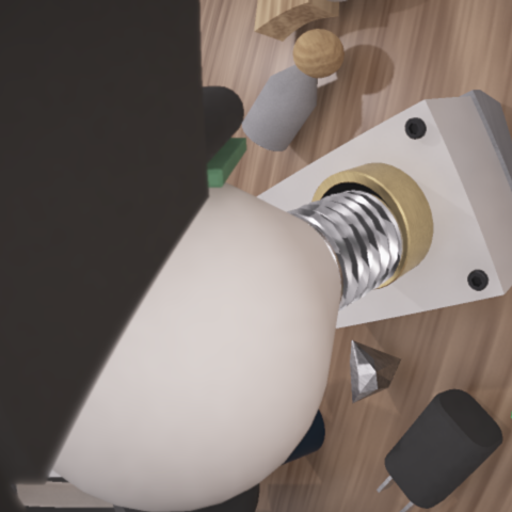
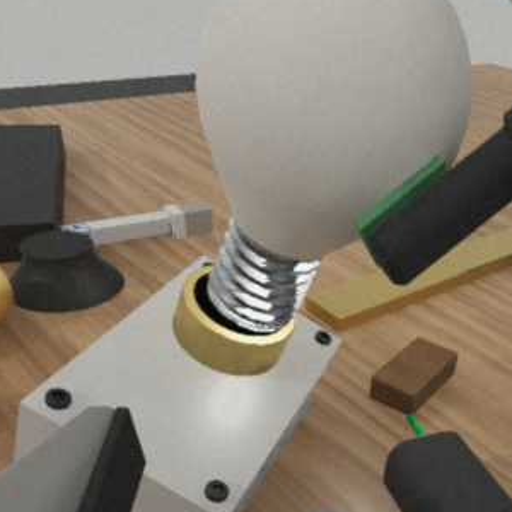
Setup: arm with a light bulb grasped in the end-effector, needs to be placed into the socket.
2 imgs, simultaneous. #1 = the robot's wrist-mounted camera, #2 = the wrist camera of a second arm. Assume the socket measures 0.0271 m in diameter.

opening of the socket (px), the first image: [355, 232]
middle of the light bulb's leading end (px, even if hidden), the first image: [363, 236]
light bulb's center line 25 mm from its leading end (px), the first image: [297, 270]
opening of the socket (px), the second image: [241, 302]
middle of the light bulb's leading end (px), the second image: [250, 302]
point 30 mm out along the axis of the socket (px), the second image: [278, 212]
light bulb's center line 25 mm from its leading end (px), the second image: [280, 229]
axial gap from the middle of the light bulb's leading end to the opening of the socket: 0.01 cm
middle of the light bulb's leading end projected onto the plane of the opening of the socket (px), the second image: [250, 302]
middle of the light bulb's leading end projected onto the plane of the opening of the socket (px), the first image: [363, 236]
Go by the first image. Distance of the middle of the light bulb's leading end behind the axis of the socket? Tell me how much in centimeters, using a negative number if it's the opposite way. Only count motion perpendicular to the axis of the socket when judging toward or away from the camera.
-0.19
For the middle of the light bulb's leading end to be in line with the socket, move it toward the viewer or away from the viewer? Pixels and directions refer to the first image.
away
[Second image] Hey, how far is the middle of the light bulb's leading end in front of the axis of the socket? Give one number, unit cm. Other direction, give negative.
-0.16
